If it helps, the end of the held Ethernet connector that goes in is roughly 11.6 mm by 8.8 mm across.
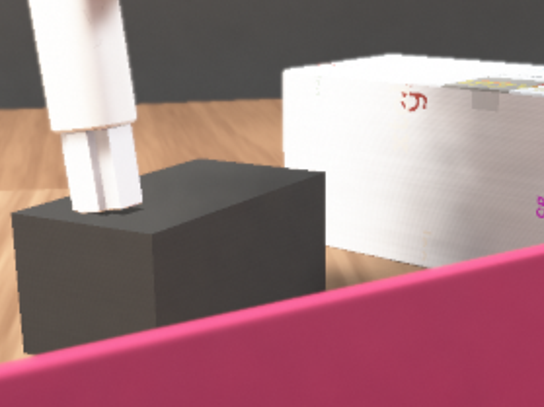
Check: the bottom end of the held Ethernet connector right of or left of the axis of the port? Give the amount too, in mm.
Left, 0.9 mm
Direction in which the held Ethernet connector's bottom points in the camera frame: [0.13, 0.96, 0.25]
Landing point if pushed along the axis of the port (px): [111, 255]
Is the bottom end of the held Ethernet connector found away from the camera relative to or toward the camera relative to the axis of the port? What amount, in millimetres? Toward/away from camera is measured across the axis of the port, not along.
Toward, 39.0 mm
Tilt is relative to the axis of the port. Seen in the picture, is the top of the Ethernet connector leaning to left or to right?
left
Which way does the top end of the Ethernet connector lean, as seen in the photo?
Left
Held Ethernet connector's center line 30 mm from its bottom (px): [81, 44]
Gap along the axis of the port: 9.4 mm
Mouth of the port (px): [113, 208]
